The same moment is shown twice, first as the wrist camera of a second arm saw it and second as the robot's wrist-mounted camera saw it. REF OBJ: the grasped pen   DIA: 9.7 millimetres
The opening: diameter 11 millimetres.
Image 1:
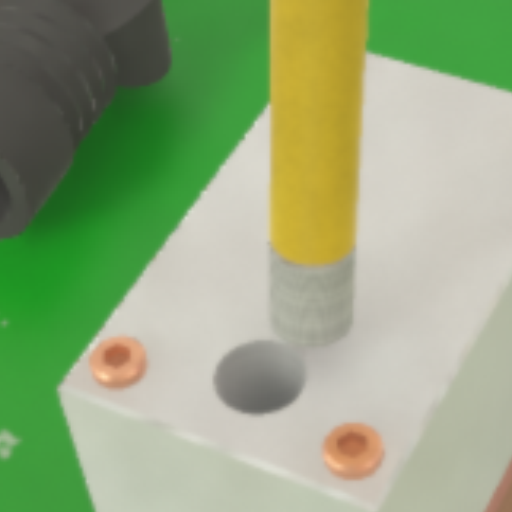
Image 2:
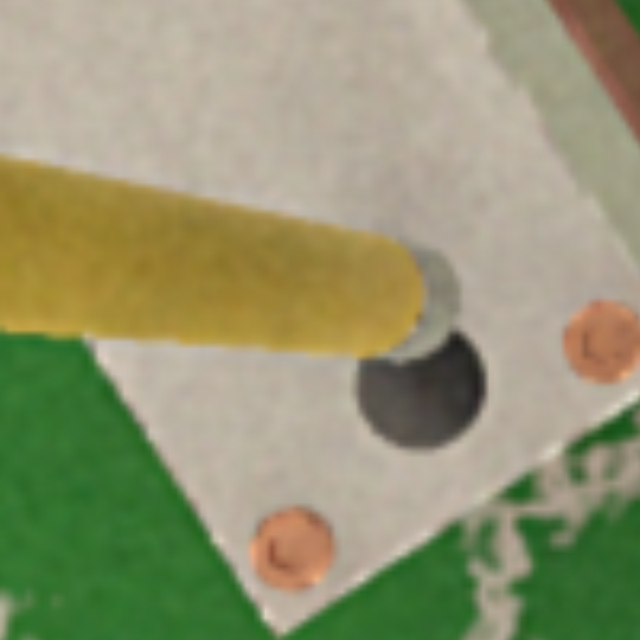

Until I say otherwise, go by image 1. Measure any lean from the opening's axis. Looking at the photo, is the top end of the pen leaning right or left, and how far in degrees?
Right, 6.3°
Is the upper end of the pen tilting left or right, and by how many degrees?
Right, 6.3 degrees
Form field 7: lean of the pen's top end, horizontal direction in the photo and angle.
Right, 6.3°
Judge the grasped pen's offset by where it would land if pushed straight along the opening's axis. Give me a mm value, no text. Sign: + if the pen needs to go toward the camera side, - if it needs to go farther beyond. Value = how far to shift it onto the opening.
3.2
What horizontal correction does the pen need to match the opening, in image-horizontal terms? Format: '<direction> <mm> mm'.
left 6.7 mm
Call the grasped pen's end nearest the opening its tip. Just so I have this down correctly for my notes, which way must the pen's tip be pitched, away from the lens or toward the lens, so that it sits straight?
Away
